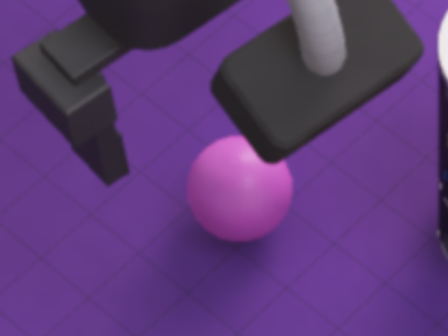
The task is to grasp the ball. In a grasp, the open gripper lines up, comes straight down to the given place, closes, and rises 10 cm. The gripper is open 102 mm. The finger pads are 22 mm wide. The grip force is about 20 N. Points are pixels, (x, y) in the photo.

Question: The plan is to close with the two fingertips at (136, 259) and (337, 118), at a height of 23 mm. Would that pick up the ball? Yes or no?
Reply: Yes
